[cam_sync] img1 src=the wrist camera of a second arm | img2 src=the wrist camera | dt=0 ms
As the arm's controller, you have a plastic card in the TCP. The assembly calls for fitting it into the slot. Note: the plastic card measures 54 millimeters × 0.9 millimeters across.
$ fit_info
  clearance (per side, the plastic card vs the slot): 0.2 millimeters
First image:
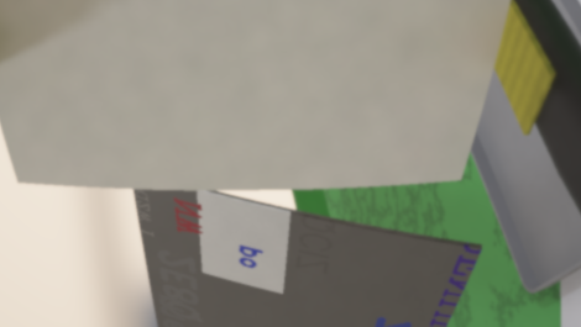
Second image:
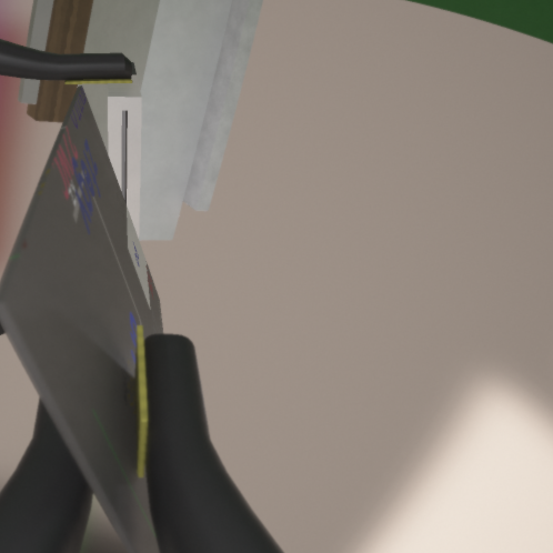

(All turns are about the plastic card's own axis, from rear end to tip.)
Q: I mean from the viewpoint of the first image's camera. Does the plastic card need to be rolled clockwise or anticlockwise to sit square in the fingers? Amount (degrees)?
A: anticlockwise, 19 degrees
